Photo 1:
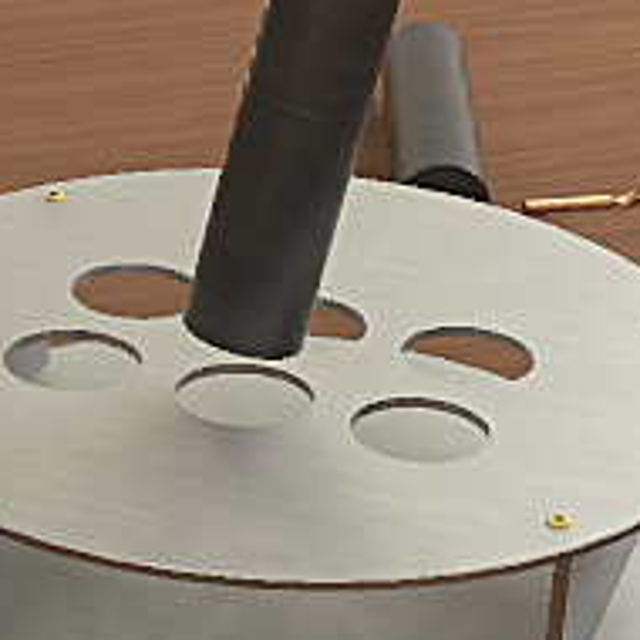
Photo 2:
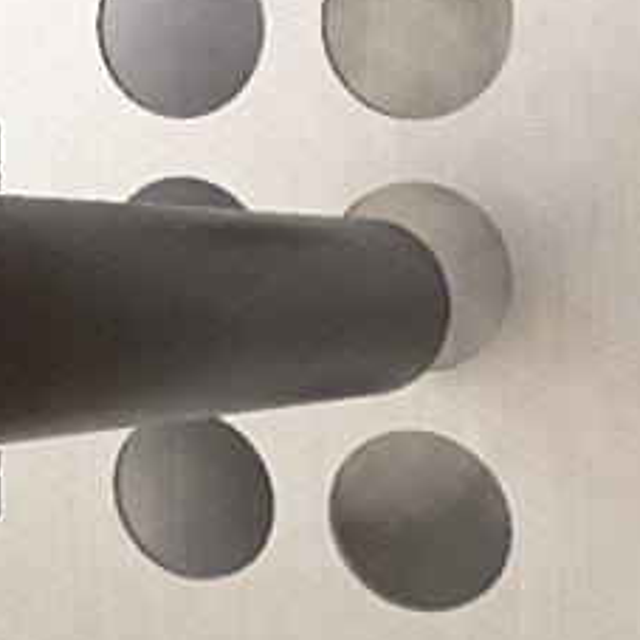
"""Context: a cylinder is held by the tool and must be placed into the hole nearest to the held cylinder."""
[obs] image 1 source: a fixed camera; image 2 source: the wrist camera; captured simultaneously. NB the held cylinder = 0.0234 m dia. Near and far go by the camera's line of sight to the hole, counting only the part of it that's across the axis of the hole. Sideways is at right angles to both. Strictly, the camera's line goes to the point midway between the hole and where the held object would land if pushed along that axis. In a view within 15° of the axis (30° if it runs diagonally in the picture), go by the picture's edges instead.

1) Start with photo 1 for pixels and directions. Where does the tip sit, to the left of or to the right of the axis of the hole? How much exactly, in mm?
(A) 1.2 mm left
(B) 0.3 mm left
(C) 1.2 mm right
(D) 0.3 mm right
A
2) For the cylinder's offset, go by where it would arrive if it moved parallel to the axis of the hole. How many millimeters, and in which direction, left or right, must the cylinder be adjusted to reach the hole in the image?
1.2 mm, right
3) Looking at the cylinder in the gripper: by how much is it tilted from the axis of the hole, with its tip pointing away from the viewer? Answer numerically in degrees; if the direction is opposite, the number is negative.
-2
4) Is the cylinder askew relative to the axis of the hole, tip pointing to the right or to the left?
left
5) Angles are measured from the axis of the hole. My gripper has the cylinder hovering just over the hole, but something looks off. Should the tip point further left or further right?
Further right.
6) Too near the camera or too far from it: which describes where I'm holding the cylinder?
Too far from it.
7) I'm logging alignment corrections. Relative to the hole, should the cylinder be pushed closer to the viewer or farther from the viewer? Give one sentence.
It should be pushed closer to the viewer.
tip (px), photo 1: [242, 331]
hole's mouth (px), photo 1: [244, 394]
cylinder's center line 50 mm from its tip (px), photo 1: [309, 87]
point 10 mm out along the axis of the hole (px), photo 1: [247, 346]
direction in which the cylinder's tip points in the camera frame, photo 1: [-0.27, 0.91, 0.32]
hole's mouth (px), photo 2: [416, 277]
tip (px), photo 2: [366, 307]
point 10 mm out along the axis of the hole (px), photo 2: [392, 290]
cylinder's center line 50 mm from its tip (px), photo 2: [173, 313]
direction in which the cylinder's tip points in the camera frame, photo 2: [0.56, 0.00, 0.83]
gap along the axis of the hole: 11.3 mm
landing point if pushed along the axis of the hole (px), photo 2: [393, 292]
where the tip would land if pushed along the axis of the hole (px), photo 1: [239, 385]
